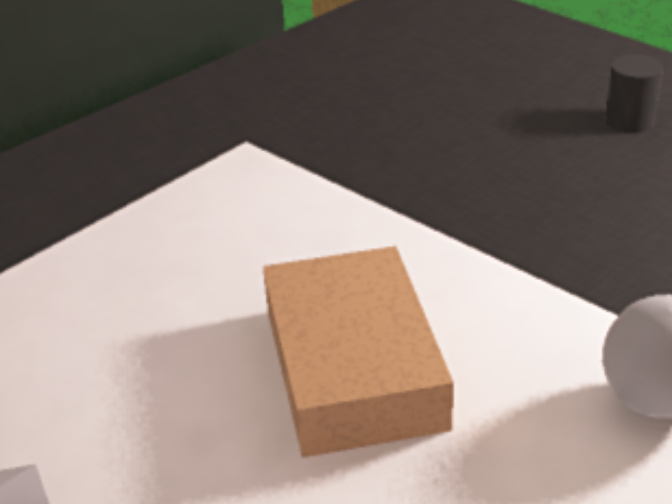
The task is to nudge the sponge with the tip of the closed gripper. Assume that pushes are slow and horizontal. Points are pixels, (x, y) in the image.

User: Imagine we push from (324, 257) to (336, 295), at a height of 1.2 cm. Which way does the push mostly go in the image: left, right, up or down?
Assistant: down

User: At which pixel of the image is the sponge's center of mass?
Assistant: (352, 344)

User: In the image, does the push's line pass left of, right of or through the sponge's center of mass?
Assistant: Through it

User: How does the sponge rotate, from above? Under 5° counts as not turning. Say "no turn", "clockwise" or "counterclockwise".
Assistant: no turn
